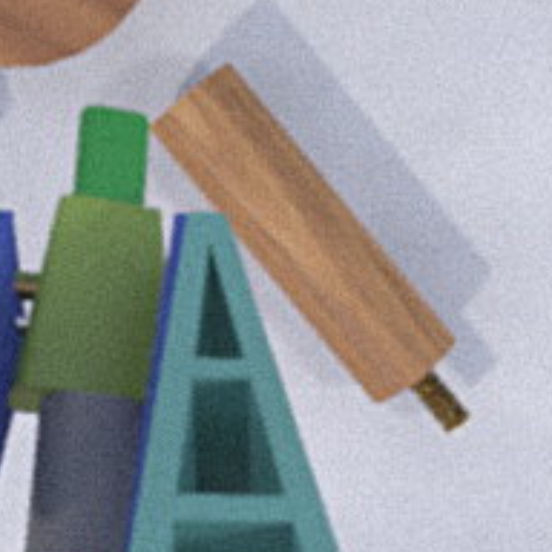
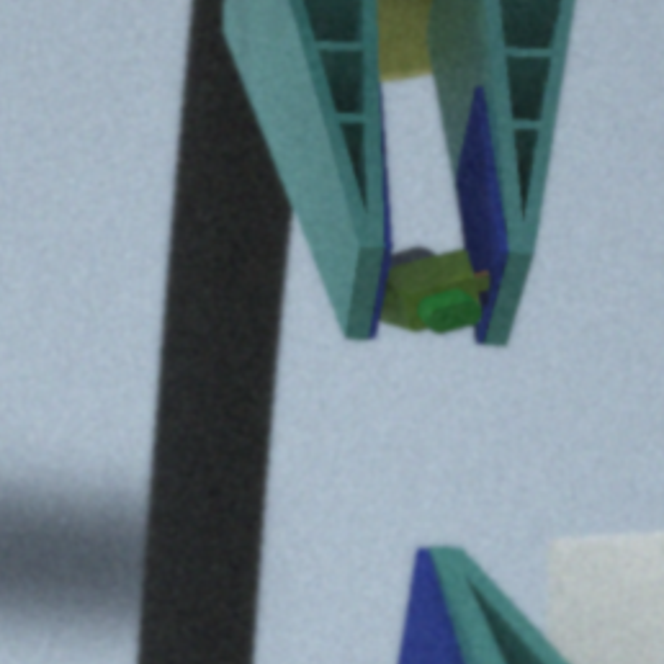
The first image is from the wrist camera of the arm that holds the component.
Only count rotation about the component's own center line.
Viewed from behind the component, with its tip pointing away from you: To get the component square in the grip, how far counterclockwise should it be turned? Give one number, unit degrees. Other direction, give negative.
+17.9
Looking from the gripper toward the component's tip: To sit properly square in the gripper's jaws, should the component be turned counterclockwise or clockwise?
counterclockwise
